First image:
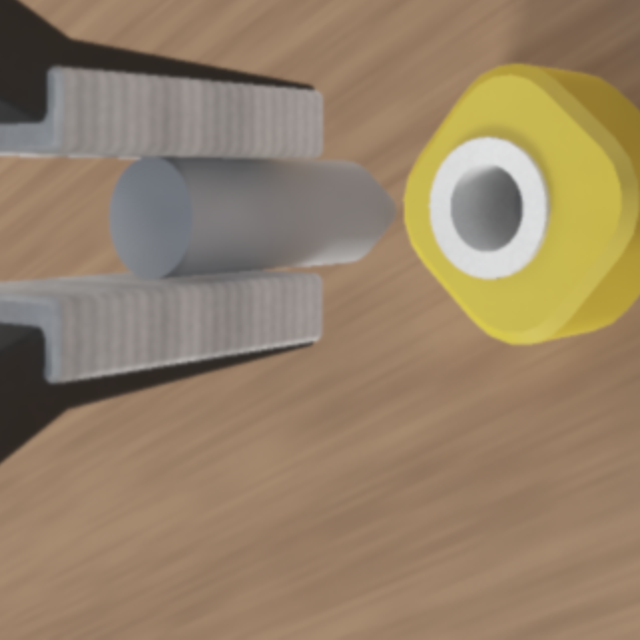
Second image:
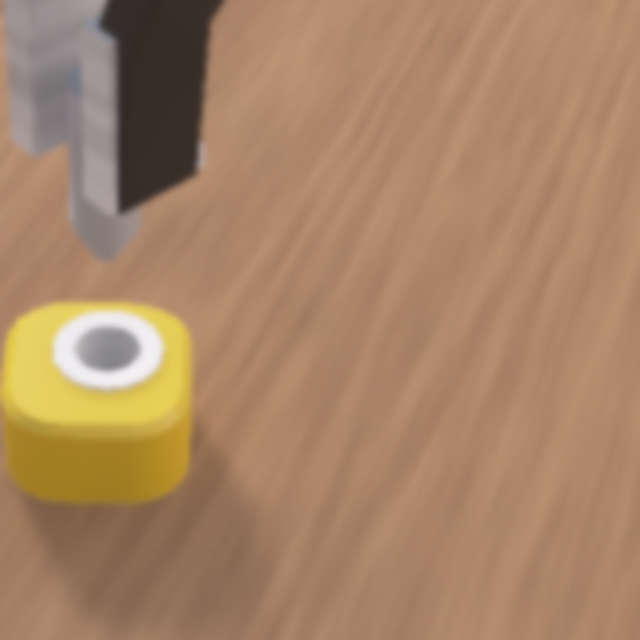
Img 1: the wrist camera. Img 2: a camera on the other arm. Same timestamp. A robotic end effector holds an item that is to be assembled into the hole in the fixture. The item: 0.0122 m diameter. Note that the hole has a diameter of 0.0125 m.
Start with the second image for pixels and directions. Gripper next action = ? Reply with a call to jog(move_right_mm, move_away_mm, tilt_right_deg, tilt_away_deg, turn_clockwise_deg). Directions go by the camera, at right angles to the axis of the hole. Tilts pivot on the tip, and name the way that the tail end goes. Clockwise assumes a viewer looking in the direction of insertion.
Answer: jog(0.0, 0.1, 0, 0, 0)

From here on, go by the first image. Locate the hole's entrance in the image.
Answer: (486, 207)

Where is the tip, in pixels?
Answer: (382, 210)

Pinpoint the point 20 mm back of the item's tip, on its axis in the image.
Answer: (266, 213)

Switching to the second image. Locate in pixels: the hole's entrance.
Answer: (107, 348)

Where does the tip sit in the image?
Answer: (106, 253)

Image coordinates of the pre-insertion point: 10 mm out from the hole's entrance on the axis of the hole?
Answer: (106, 307)

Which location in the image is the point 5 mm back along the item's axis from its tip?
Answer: (105, 231)

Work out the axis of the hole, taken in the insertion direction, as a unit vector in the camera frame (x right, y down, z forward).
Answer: [-0.03, 0.71, 0.70]

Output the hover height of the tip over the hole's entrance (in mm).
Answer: 22.8

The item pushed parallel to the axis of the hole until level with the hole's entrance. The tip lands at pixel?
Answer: (107, 348)

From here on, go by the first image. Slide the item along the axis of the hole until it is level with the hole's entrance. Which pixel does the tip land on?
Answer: (486, 207)
